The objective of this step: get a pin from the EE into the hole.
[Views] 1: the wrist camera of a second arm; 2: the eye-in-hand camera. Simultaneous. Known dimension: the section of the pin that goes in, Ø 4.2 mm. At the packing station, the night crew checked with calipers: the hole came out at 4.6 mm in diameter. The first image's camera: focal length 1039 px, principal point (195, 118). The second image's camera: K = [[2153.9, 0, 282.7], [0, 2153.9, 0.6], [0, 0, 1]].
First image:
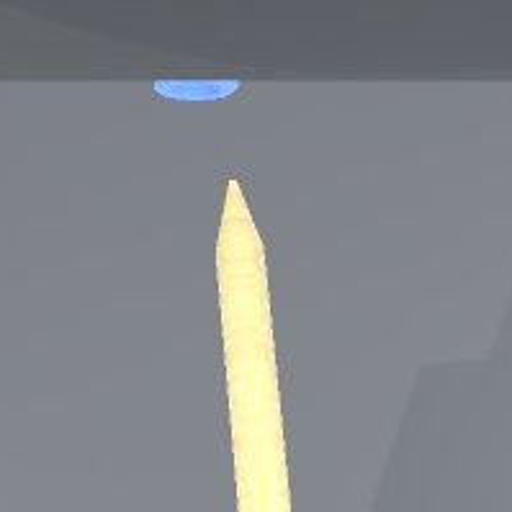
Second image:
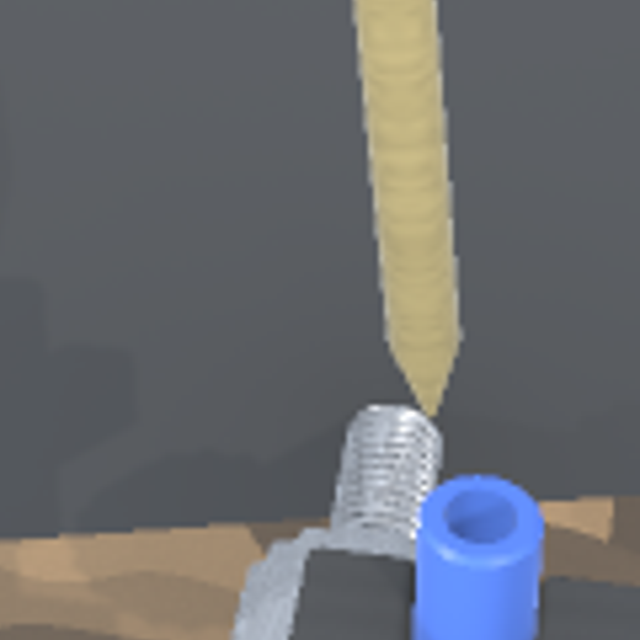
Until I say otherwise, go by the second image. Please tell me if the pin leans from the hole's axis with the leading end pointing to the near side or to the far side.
Far side

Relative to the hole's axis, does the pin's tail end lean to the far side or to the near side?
Near side

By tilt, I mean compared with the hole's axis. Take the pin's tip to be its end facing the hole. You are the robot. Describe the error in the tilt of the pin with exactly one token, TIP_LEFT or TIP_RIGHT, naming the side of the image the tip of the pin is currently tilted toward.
TIP_RIGHT

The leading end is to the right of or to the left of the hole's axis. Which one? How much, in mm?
Left, 3.3 mm
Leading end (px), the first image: (232, 180)
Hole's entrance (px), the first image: (195, 90)
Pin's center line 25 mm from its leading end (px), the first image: (261, 477)
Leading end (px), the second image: (430, 413)
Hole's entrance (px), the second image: (480, 516)
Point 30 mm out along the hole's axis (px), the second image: (503, 113)
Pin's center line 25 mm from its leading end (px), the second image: (401, 80)
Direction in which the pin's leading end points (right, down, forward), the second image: [0.10, 0.81, 0.58]
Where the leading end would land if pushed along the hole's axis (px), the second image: (426, 516)
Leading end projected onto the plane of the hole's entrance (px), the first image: (232, 88)

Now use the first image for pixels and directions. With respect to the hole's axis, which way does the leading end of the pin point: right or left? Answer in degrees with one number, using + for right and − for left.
-5

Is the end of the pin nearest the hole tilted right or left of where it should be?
left

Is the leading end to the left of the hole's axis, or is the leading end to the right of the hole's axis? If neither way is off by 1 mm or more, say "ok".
Right

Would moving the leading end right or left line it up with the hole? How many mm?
Left, 3.3 mm
